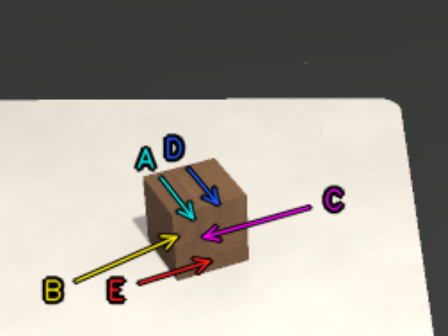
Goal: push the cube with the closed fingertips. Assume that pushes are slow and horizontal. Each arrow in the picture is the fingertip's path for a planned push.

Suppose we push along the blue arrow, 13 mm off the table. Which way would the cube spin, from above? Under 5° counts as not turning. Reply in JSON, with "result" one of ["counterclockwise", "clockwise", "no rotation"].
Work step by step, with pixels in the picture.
The push goes from [188, 168] to [217, 203].
In the picture, it goes mostly down.
The center of mass is at [196, 218]. Projected to the push's height, it's at [196, 225].
The push's line passes right of the center of mass.
Pushing down, right of the center of mass, turns it clockwise.
Answer: {"result": "clockwise"}
